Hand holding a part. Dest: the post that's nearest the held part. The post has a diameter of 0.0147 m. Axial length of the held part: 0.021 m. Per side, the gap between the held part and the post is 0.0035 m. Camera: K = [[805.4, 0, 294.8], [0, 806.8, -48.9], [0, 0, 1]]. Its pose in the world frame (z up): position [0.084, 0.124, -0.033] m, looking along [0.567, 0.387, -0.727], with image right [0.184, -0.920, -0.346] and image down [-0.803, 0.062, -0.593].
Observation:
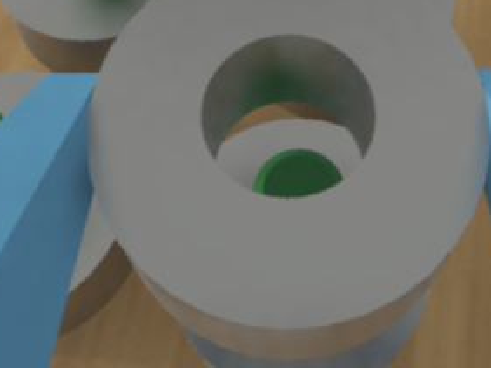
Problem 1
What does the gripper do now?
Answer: It's lined up and straight, so push it straight on.

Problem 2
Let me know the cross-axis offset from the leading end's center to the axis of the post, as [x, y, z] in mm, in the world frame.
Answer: [0.3, -1.4, -0.5]

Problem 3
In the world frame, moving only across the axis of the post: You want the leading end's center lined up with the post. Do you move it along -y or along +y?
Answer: -y

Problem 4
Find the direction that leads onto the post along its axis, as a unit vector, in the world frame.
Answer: [0.00, 0.36, -0.93]
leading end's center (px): (289, 171)
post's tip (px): (299, 190)
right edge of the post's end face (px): (336, 190)
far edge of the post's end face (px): (299, 154)
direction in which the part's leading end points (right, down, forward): [0.00, 0.57, 0.82]
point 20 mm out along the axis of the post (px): (300, 140)

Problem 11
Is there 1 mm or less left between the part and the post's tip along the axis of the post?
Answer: no
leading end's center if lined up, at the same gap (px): (299, 170)
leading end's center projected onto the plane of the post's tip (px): (289, 190)
